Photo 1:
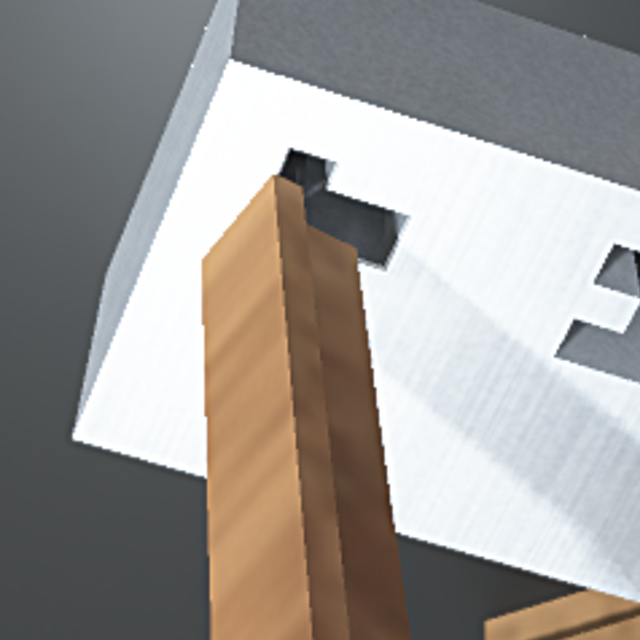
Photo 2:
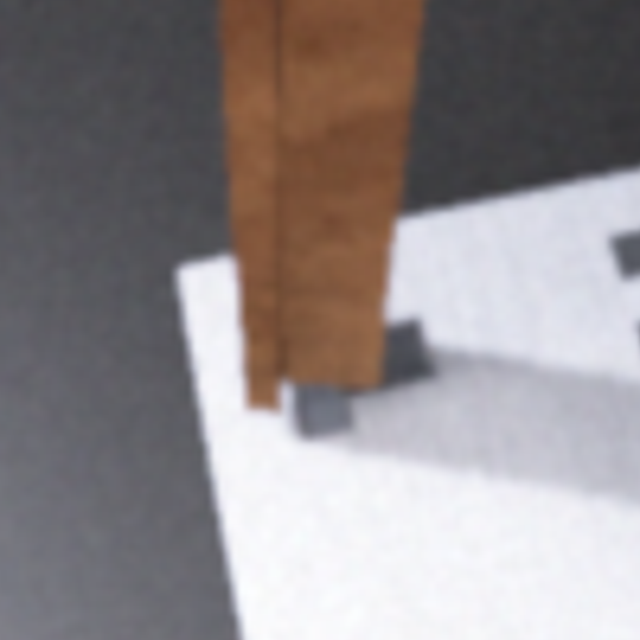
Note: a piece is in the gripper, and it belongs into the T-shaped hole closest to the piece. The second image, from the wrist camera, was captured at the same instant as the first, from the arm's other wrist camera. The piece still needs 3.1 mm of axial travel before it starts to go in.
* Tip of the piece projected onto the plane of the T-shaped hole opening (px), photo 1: (290, 215)
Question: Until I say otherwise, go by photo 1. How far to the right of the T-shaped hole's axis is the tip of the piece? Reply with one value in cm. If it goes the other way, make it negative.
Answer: -0.3
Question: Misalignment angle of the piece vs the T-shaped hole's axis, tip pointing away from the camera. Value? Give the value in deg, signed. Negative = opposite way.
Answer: -2
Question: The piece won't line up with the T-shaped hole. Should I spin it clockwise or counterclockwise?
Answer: Spin it 15° counterclockwise.
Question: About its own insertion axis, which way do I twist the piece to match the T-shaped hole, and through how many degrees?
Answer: Counterclockwise, through 15 degrees.
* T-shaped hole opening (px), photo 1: (332, 223)
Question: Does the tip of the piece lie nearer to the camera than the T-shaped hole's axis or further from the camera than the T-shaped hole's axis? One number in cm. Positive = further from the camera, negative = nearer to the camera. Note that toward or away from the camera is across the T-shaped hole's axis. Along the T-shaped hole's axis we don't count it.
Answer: 0.0
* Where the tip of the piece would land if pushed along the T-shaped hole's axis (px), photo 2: (319, 375)
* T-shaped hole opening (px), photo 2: (359, 360)
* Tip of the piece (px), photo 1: (288, 242)
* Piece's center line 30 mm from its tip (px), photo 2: (323, 114)
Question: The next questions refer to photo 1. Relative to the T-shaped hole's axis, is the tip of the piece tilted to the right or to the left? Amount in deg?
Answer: Left, 7 degrees
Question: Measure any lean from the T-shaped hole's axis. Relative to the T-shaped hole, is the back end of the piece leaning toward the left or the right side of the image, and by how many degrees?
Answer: Toward the right side, 7 degrees
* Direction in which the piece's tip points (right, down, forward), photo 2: [-0.09, 0.45, 0.89]
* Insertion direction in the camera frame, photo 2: [0.02, 0.42, 0.91]
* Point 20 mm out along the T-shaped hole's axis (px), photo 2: (336, 226)
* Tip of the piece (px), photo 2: (315, 358)
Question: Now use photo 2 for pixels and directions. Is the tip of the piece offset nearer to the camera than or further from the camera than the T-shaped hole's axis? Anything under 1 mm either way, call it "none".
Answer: none
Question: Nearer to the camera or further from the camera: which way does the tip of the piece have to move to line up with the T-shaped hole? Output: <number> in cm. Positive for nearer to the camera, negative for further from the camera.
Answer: -0.1
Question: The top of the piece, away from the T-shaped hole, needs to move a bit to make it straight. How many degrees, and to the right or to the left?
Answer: 7° to the left
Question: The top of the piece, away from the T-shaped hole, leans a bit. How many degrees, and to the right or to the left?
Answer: 7° to the right
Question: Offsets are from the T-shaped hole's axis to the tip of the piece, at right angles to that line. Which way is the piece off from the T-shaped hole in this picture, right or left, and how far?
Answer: Left, 3 mm
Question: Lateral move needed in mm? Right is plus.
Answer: 3 mm
